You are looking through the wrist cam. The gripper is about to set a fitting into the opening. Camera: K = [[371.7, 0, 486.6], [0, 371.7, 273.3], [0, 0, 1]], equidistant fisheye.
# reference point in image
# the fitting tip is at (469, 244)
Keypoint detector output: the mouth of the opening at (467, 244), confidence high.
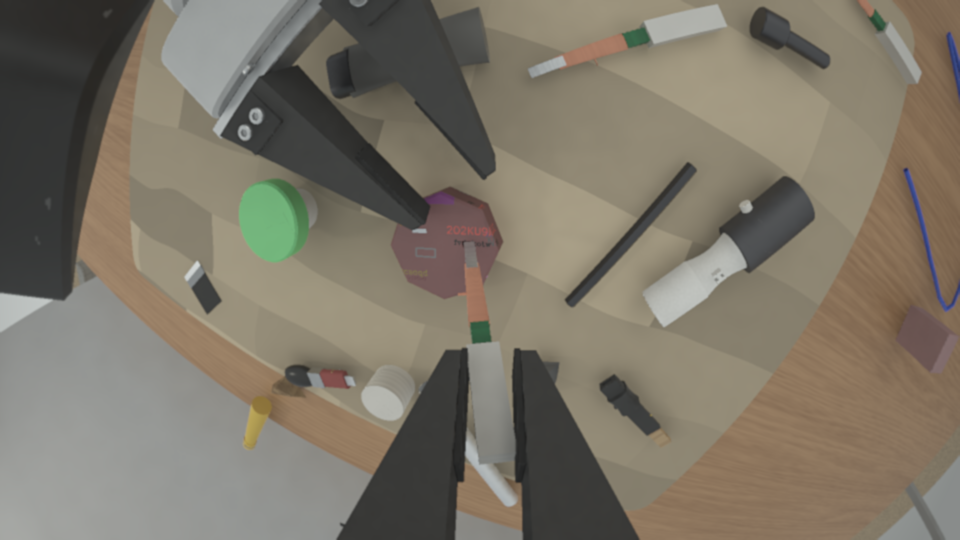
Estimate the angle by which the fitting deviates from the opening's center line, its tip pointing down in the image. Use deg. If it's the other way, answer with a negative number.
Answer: -24
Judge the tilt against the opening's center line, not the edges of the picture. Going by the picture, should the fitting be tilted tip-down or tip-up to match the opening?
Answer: tip-down
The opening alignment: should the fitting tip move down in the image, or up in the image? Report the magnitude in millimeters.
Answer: 1 mm down
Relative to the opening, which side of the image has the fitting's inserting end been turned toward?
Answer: Left
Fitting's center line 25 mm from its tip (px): (475, 290)
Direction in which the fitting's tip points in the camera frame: [-0.12, -0.71, 0.69]
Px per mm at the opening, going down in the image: 2.4
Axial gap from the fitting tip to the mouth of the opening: 1 mm
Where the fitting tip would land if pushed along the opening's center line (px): (469, 243)
